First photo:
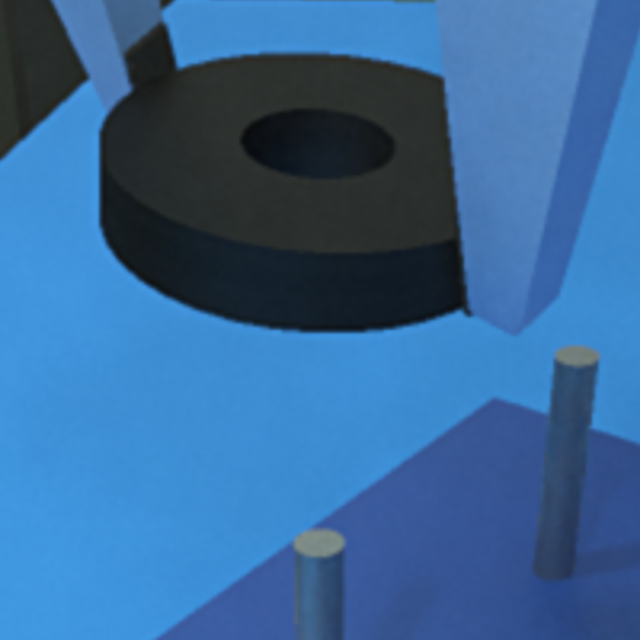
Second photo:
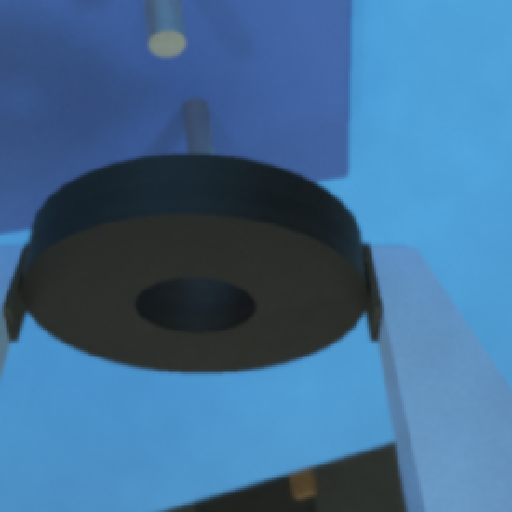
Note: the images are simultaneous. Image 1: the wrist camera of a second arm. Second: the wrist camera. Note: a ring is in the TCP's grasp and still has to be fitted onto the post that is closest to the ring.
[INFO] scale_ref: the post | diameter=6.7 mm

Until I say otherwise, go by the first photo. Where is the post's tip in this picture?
(318, 542)
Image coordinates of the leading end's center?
(310, 221)
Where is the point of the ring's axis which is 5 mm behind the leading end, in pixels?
(314, 179)
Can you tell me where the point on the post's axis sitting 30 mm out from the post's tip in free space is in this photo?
(317, 331)
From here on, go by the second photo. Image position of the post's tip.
(167, 43)
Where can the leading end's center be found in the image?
(197, 250)
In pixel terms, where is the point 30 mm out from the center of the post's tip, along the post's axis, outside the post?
(182, 179)
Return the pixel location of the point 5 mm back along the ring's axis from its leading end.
(196, 280)
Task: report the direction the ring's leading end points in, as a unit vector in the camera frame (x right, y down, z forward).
[0.00, -0.80, 0.60]
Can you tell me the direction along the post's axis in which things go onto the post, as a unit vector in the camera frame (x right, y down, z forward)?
[-0.14, -0.79, 0.60]
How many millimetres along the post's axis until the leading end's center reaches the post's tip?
43.2 mm
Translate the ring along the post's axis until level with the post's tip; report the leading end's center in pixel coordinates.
(173, 43)
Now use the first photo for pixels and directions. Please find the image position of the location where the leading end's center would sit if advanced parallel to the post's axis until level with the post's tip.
(313, 539)
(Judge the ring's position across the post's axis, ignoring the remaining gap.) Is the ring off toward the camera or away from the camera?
away from the camera
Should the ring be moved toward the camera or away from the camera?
toward the camera
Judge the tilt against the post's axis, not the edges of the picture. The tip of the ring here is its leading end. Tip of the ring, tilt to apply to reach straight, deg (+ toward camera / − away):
5°
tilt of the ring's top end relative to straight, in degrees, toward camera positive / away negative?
+5°
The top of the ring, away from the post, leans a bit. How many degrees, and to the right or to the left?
6° to the right
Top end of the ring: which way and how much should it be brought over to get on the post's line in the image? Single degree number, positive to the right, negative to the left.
-6°
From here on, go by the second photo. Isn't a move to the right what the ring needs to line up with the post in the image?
No
